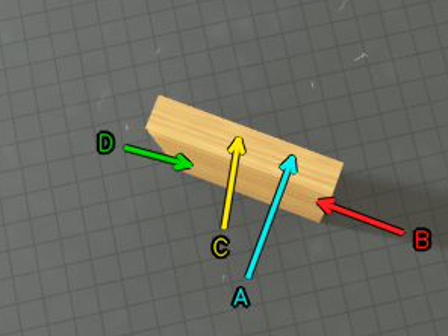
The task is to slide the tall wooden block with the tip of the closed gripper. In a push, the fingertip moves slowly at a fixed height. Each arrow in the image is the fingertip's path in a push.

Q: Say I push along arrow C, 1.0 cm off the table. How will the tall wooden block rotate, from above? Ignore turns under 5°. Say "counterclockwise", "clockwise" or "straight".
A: clockwise
